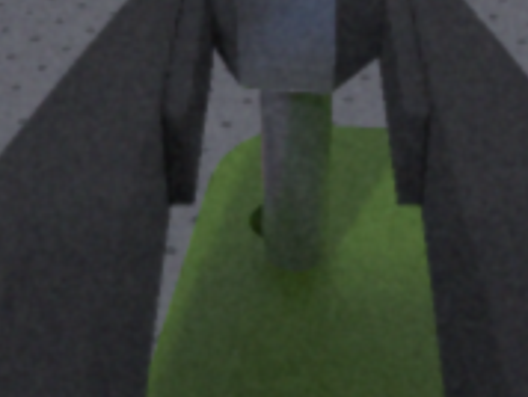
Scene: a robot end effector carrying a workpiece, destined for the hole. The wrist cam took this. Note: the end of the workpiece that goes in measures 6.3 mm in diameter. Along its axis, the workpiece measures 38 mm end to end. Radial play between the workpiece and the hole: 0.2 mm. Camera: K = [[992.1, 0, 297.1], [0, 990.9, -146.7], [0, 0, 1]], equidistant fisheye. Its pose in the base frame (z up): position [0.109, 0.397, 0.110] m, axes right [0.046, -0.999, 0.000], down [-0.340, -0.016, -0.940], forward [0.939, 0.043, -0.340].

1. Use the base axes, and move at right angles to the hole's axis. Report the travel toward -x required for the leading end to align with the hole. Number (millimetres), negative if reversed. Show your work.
Move to the right ≈ -1.4 mm, along [0.06, -1.00, 0.00]
Move away from the viewer ≈ 5.5 mm, along [1.00, 0.06, 0.00]
x: -1.4 × 0.06 + 5.5 × 1.0 = 5.4 mm
Answer: -5.4
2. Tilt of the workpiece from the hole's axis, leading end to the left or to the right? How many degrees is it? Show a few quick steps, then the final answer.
Leading end at [296, 248]
20 mm back along its center line: [296, 76]
If it were straight, that would be at [296, 76]
The difference has a component of 0.0 px to the left
At about 11.77 px/mm, that's 0.0 / 11.77 = 0.0 mm
Its back end leans asin(0.0 / 20) = 0° that way
Answer: 0 degrees
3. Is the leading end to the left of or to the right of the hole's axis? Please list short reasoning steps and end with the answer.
Leading end at [296, 248], hole at [281, 220]
Gap along the axis ≈ 1.1 mm
Pushed straight in, it lands at [296, 256]
Its miss has a component of 14.2 px to the right
Scale that way ≈ 10.17 px/mm
Offset = 14.2 / 10.17 = 1.4 mm
Answer: Right
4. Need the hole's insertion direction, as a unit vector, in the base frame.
[0.00, 0.00, -1.00]
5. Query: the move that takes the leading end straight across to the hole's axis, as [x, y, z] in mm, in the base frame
[5.4, 1.7, 0.0]
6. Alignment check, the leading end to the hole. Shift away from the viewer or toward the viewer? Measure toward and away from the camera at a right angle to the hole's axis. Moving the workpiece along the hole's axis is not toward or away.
Away
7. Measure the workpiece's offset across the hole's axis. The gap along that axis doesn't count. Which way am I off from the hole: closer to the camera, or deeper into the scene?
Closer to the camera.
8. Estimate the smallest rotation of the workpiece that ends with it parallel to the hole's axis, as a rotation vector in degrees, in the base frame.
[0, 0, 0]
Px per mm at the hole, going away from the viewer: 6.4
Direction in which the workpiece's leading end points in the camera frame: [0.00, 0.94, 0.34]
